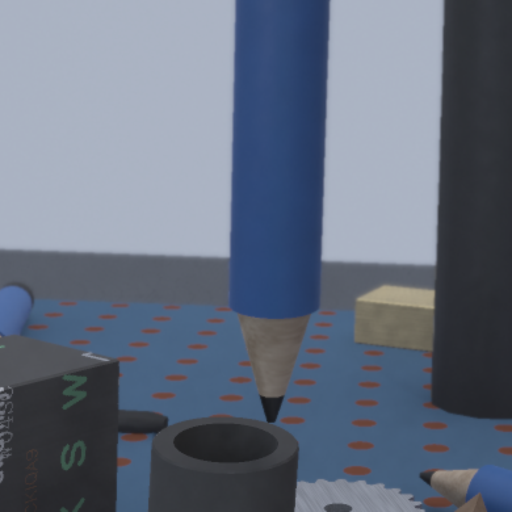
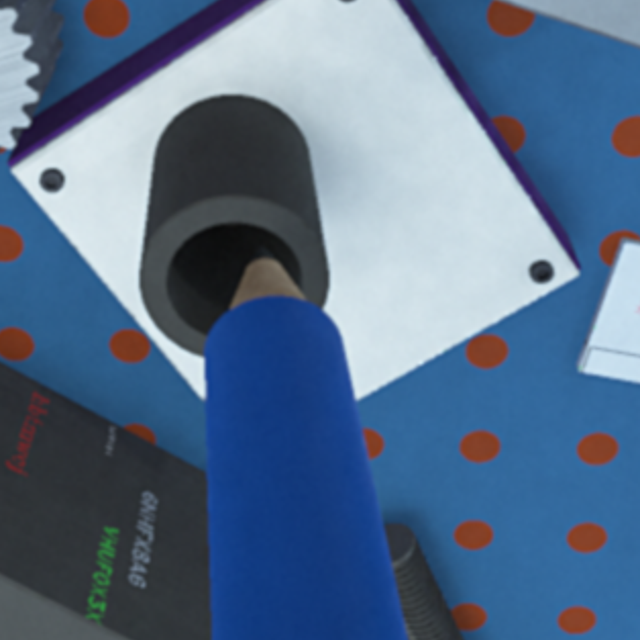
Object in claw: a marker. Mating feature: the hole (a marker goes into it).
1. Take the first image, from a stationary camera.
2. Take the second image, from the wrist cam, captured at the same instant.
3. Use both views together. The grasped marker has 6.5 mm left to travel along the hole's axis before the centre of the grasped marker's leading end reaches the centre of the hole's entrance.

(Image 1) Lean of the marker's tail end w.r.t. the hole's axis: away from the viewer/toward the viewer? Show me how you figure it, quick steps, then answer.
Leading end at [271, 421]
50 mm back along its center line: [278, 168]
If it were straight, that would be at [288, 167]
The difference has a component of 1.3 px toward the viewer
At about 0.93 px/mm, that's 1.3 / 0.93 = 1.4 mm
Its tail end leans asin(1.4 / 50) = 2° that way, so its leading end points away from the viewer
Answer: toward
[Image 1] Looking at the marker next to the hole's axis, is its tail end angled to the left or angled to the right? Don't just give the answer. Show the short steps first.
Leading end at [271, 421]
50 mm back along its center line: [278, 168]
If it were straight, that would be at [288, 167]
The difference has a component of 10.0 px to the left
At about 5.34 px/mm, that's 10.0 / 5.34 = 1.9 mm
Its tail end leans asin(1.9 / 50) = 2° that way, so its leading end points to the right
Answer: left
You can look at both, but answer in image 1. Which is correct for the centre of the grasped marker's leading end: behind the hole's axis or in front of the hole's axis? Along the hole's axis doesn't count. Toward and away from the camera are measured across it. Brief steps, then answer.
Image 1: leading end at [271, 421], hole at [226, 442]
Image 2: leading end at [261, 251], hole at [234, 282]
Let g be the gap along the axis, d the offset away from image 1's camera, and s the offset to the right in image 1
s ≈ 8.5 mm
In image 1 it looks 4.2 mm out along the axis: 0.93 g + 0.37 d - 0.01 s = 4.2
In image 2 it looks 3.9 mm across the axis (right is positive): -0.99 d - 0.11 s = 3.9
Solving: g = 6.6 mm, d = -4.9 mm
Answer: in front
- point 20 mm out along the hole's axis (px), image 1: [232, 344]
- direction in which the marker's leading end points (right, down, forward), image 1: [-0.05, 0.99, 0.16]
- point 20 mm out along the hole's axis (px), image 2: [236, 363]
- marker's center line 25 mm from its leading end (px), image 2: [275, 363]
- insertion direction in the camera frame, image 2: [0.00, -0.34, 0.94]
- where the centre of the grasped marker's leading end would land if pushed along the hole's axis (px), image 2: [260, 229]
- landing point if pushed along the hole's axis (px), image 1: [269, 453]
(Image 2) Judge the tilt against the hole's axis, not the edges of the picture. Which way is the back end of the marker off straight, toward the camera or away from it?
Away from the camera, by 2°.
